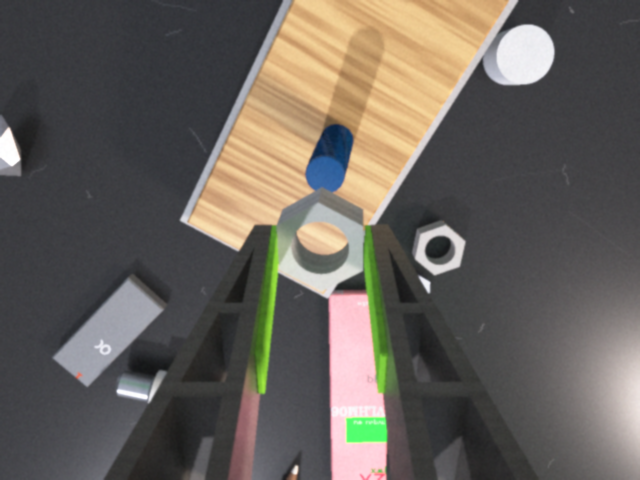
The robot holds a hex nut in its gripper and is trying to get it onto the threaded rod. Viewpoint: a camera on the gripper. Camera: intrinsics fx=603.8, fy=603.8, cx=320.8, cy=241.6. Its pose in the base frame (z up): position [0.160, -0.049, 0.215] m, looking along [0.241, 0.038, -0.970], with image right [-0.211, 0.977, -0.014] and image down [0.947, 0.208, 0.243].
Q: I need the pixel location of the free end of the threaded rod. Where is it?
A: (324, 175)

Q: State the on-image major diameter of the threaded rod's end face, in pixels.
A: 40 px

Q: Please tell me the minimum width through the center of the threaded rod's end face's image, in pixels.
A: 38 px

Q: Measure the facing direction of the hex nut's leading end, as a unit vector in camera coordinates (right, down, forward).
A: [0.08, -0.43, 0.90]

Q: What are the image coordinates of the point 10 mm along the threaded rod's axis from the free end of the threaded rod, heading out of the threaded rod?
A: (320, 188)

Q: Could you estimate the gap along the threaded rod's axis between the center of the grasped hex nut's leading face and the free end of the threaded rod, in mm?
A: 27.8 mm

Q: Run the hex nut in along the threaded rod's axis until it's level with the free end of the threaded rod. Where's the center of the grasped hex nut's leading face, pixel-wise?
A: (335, 185)

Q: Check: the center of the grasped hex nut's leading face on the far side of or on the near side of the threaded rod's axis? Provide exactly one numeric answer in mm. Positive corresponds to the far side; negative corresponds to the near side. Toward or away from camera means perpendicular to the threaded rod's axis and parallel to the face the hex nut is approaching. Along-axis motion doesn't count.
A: +1.6

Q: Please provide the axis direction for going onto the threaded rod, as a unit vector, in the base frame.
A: [-0.19, 0.06, -0.98]

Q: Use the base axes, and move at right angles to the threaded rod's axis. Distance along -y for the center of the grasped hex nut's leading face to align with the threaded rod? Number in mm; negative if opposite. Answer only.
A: +3.2

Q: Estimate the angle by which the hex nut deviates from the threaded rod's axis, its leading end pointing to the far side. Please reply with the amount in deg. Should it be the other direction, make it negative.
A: -1

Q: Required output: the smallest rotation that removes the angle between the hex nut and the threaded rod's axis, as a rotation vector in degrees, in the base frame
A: [2, -1, 0]
